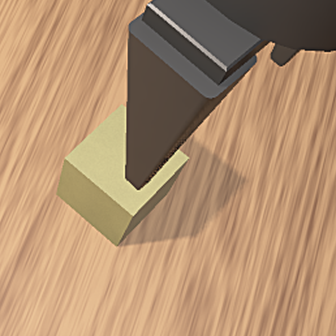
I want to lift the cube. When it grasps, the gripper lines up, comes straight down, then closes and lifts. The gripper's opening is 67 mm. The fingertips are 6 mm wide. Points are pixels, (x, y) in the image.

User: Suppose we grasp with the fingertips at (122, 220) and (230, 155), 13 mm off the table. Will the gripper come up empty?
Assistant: Yes
